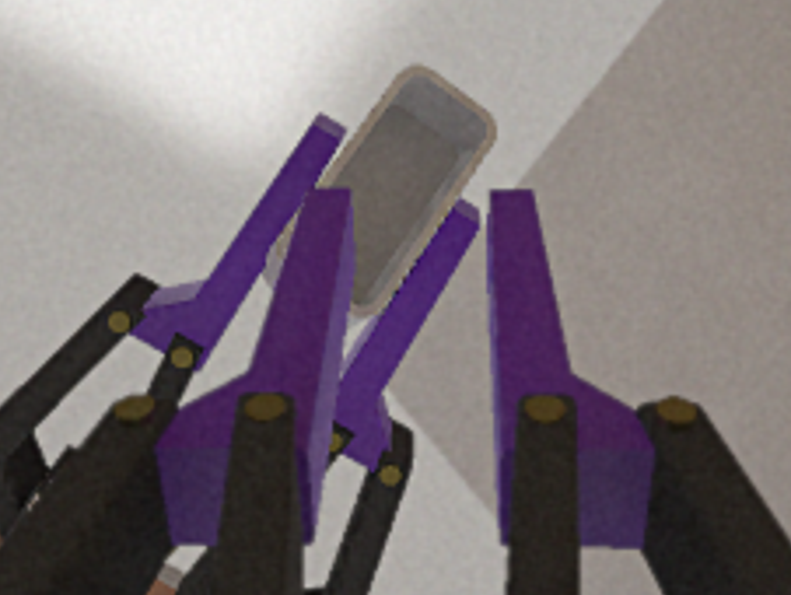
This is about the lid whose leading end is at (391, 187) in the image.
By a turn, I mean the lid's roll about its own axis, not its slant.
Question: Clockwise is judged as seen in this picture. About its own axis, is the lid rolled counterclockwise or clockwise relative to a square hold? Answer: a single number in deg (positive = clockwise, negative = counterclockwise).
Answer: 5
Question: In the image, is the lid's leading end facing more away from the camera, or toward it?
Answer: Toward
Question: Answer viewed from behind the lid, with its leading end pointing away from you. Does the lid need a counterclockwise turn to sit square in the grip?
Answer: No
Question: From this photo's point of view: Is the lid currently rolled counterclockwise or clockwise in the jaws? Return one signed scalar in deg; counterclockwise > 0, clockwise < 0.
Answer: -5
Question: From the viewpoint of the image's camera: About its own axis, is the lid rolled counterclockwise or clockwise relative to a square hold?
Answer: Clockwise
